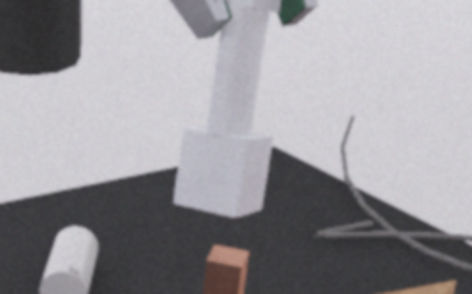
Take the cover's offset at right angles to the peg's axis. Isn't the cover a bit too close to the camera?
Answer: No
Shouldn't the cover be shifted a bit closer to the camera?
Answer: Yes
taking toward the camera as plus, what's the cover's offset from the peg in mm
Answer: -4.2 mm
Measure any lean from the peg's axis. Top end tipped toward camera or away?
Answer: away
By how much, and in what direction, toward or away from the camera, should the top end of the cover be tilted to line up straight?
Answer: 14° toward the camera
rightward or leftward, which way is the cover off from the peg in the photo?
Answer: leftward
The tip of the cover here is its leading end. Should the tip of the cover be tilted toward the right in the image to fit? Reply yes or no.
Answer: yes
